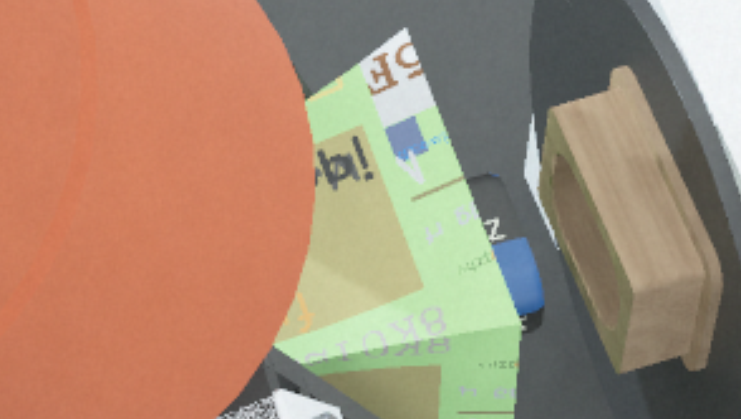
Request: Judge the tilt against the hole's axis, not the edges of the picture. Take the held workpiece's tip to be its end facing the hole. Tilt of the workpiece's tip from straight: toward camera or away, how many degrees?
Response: Toward, 2.5°
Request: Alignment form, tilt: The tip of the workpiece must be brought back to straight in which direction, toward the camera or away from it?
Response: The tip must be brought back 2.5° away from the camera.
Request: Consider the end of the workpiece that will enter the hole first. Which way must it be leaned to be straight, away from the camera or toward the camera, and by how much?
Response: Away from the camera, 2.5°
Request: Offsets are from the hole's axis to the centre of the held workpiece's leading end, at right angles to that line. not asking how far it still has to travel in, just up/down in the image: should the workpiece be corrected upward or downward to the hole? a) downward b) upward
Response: a
